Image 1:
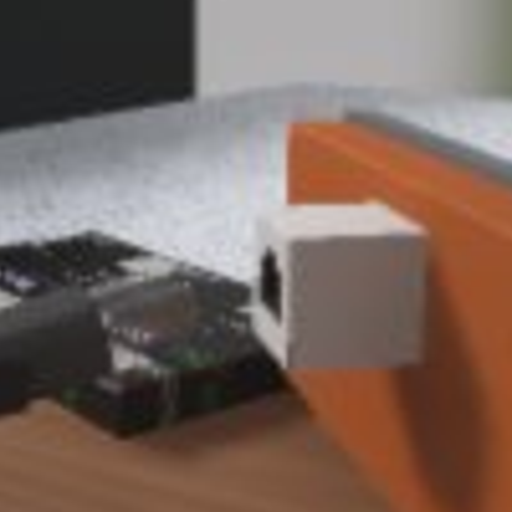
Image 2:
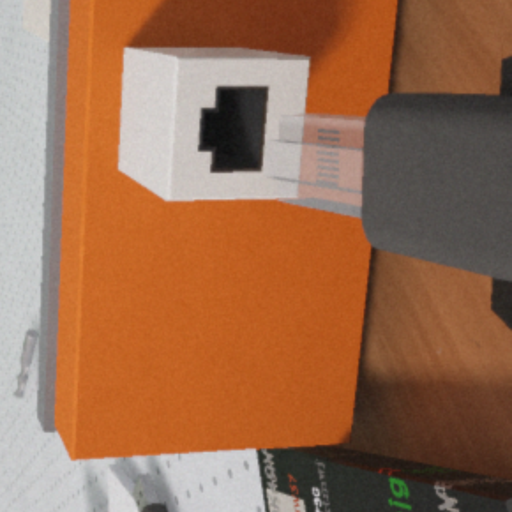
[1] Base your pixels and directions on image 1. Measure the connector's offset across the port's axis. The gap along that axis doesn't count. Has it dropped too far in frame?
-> Yes
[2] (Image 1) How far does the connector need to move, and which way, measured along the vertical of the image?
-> 0.6 mm toward the top
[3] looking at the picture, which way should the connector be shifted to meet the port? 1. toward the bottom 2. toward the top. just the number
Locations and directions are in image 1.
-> 2
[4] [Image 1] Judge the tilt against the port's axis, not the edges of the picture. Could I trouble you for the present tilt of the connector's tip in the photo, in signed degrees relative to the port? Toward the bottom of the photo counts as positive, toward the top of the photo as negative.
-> -15°
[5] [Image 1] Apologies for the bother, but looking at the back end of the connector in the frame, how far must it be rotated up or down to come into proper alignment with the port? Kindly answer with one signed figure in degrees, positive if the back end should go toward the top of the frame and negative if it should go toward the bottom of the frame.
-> +15°
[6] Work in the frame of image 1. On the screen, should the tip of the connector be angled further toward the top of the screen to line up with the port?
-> No
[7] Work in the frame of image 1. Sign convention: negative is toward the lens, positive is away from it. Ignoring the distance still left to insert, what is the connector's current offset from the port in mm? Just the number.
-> 1.7
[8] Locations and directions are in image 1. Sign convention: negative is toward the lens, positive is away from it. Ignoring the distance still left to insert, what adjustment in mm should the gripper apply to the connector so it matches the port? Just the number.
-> -1.7
